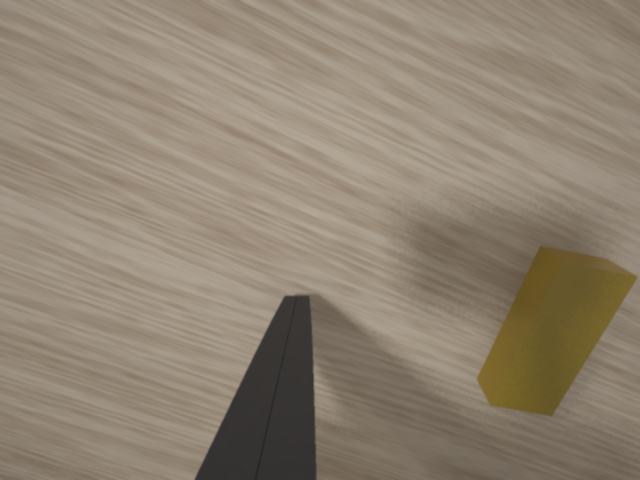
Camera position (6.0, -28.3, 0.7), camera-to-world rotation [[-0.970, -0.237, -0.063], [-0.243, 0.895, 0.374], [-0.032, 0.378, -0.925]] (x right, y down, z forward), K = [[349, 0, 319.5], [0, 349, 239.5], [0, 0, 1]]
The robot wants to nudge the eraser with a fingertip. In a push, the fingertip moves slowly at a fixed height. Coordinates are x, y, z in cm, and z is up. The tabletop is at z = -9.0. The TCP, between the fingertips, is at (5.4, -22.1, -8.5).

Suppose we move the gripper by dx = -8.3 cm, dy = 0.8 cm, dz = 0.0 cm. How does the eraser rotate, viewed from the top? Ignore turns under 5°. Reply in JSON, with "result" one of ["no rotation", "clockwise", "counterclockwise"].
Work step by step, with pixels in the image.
The push goes from (298, 312) to (533, 386).
In the image, it goes mostly right.
The center of mass is at (546, 334).
The push's line passes below the center of mass.
Pushing right, below the center of mass, turns it counterclockwise.
Answer: {"result": "counterclockwise"}

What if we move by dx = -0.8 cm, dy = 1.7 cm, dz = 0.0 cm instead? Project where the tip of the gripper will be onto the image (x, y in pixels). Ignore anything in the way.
(309, 360)
